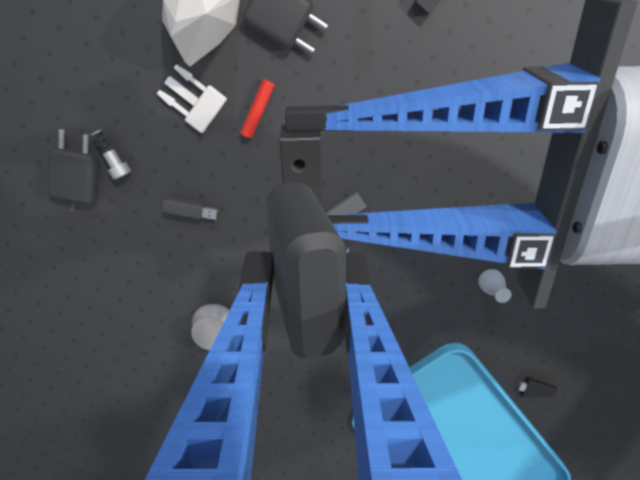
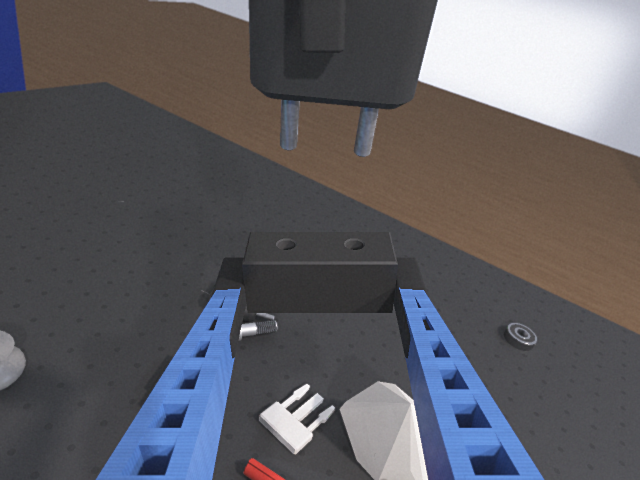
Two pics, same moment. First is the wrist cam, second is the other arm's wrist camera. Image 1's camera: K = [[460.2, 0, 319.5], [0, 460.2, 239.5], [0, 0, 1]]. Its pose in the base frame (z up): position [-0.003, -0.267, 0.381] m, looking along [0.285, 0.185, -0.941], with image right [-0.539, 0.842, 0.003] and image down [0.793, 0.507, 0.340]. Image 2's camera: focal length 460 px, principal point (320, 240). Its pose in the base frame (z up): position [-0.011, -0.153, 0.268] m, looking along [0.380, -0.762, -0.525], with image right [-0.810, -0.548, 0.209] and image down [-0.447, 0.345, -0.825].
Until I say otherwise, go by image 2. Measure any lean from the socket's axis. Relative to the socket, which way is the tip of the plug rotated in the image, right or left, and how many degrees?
Left, 5 degrees
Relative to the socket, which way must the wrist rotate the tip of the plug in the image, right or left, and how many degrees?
Right, 5 degrees
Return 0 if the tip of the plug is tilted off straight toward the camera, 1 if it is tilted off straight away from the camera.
1
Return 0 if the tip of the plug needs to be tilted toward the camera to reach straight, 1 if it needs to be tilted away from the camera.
0
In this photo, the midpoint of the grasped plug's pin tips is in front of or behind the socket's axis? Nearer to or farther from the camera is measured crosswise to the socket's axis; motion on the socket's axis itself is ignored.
Behind
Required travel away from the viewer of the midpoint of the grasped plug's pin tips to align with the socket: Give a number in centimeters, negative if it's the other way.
-0.52
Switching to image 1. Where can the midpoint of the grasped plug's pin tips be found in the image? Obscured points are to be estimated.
(283, 216)
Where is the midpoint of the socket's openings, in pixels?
(299, 187)
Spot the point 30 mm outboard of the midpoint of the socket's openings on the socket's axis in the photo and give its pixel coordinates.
(298, 225)
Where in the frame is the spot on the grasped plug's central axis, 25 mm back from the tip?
(296, 248)
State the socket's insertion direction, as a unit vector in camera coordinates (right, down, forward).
[-0.02, -0.53, 0.85]
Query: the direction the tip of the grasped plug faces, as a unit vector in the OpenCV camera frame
[-0.22, -0.43, 0.87]
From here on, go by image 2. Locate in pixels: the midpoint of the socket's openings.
(320, 244)
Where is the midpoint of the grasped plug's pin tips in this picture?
(325, 149)
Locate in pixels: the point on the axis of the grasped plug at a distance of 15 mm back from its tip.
(331, 96)
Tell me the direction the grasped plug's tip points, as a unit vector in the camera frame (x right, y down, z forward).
[-0.09, 0.70, 0.71]
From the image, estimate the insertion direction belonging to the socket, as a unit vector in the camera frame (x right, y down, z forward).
[0.00, 0.84, 0.55]
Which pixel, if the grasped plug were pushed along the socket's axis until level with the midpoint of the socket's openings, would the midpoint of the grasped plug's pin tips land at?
(324, 234)
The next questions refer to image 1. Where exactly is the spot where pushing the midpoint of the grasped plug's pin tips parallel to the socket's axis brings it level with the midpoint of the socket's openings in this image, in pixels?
(286, 185)
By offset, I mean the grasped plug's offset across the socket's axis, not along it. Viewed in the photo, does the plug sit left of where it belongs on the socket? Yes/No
Yes
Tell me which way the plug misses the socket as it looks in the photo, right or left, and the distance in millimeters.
Left, 5.3 millimeters
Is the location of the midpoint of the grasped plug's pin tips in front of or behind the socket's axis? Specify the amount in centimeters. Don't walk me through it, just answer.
0.06 cm in front
